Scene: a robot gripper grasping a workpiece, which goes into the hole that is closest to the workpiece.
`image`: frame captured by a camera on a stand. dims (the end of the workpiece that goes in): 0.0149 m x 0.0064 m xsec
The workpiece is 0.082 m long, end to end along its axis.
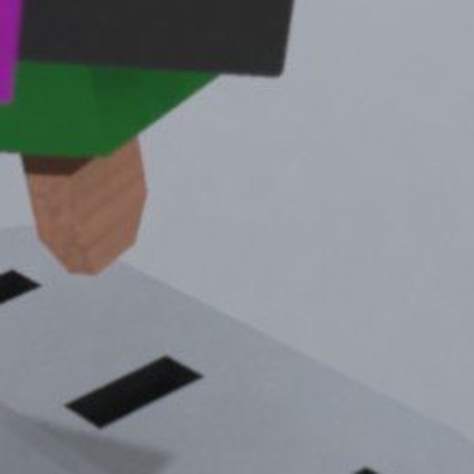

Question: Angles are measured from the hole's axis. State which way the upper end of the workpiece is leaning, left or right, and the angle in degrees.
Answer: Left, 2 degrees
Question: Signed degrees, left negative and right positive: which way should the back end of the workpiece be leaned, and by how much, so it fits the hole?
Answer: +2°
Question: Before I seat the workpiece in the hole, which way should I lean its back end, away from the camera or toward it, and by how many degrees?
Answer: Toward the camera, by 3 degrees.
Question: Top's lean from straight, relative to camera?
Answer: 3° away from the camera.
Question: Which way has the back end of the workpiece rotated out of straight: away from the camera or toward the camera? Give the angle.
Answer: Away from the camera, 3°
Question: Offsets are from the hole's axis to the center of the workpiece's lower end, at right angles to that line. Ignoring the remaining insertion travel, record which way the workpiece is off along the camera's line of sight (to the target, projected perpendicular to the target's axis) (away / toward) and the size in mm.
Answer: Toward, 1.0 mm
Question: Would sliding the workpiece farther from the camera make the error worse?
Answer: No
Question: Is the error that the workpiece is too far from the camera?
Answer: No
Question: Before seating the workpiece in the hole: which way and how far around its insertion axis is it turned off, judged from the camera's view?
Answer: counterclockwise 23°
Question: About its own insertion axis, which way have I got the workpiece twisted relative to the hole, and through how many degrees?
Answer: Counterclockwise, through 23 degrees.
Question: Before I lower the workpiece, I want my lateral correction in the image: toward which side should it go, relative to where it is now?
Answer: The right.
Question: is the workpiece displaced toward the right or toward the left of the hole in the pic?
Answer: toward the left
